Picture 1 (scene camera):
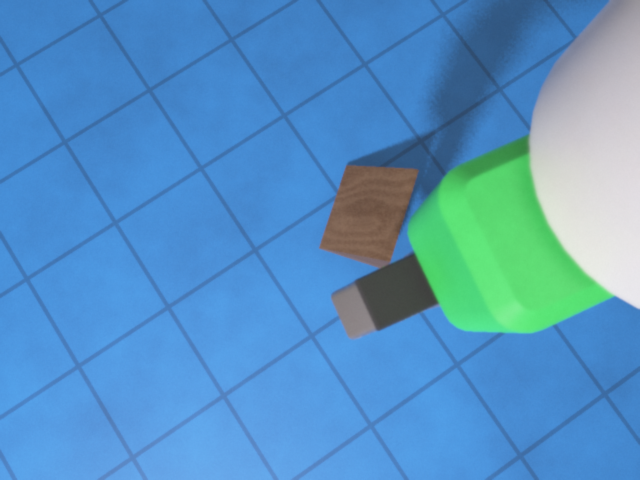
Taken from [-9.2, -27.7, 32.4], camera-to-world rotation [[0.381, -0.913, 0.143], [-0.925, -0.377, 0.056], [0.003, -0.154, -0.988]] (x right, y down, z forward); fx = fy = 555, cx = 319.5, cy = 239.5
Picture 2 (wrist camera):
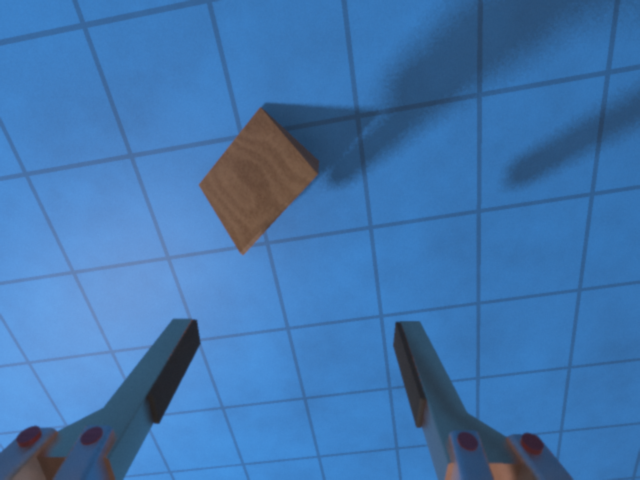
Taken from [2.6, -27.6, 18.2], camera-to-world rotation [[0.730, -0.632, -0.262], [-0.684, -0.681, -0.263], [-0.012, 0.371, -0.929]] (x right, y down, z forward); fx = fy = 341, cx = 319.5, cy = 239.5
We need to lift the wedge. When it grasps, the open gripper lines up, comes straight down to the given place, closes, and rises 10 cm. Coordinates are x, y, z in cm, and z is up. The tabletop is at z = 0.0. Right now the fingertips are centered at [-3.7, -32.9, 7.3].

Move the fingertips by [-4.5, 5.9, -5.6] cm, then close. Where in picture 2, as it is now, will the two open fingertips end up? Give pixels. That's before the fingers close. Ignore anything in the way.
[93, 244] and [235, 246]

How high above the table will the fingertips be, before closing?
1.7 cm

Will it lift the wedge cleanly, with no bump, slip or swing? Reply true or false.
false
